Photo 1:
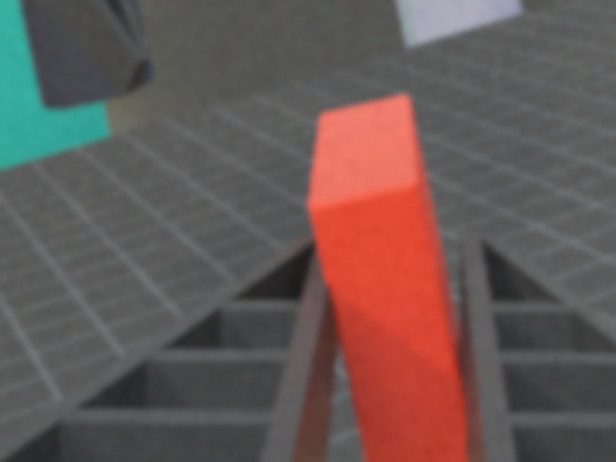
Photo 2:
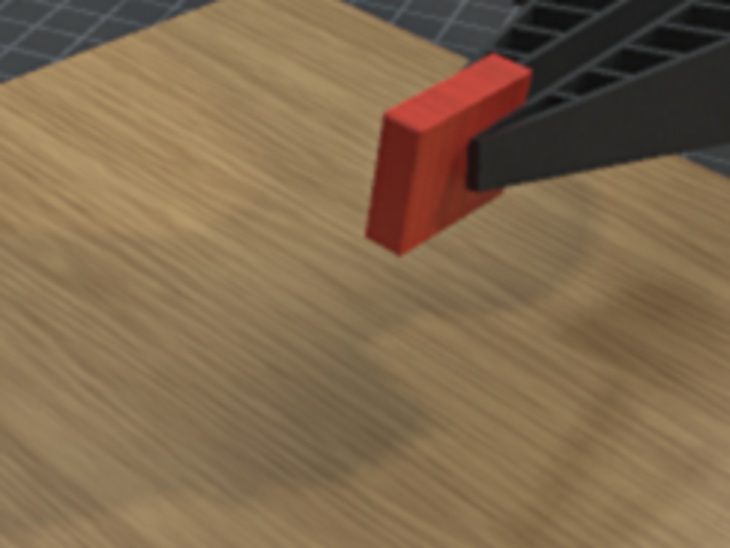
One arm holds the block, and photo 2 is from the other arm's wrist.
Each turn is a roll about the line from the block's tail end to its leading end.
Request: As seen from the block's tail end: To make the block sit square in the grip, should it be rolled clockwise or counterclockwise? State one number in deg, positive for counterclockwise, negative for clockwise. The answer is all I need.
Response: -13

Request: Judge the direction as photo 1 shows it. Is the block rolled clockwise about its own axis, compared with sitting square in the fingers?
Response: no

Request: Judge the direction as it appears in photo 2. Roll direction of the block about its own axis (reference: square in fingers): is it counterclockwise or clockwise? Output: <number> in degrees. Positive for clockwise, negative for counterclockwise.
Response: +13

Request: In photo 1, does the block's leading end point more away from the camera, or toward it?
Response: away
